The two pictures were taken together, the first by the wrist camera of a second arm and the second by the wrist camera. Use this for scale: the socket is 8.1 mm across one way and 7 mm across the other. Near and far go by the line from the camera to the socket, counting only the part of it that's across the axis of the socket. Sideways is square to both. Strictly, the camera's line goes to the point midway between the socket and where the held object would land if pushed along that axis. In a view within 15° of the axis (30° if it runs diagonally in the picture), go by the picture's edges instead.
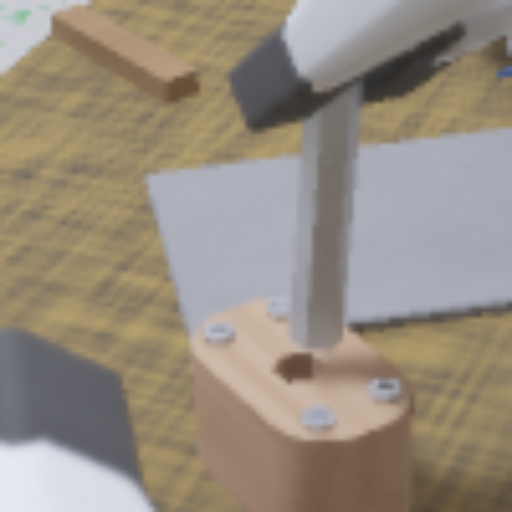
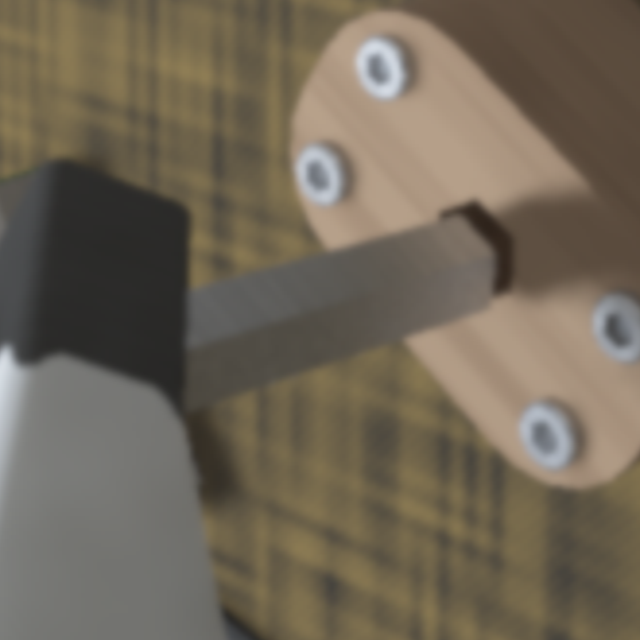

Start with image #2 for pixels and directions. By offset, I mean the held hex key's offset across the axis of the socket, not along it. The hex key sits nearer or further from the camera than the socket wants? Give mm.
Nearer, 2.3 mm.
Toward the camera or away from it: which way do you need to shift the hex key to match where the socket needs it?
Away
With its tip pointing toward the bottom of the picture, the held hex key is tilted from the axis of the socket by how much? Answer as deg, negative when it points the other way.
4.6
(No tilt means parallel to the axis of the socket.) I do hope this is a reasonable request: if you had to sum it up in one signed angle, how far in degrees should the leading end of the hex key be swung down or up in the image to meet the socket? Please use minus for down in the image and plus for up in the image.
+4.6°
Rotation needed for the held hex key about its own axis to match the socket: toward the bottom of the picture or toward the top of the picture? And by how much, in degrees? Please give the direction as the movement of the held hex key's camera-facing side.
Down, 1.9 deg
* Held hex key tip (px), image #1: (315,341)
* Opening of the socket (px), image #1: (299,368)
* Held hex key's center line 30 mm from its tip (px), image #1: (329,148)
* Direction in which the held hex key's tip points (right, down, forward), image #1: [0.01, 0.88, 0.48]
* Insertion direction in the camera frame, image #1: [0.09, 0.83, 0.55]
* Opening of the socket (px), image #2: (474,251)
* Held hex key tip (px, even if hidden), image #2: (458,267)
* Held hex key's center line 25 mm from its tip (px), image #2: (213,343)
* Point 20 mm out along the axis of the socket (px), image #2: (283,339)
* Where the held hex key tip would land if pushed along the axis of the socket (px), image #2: (499,248)
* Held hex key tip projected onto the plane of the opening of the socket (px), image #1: (315,368)
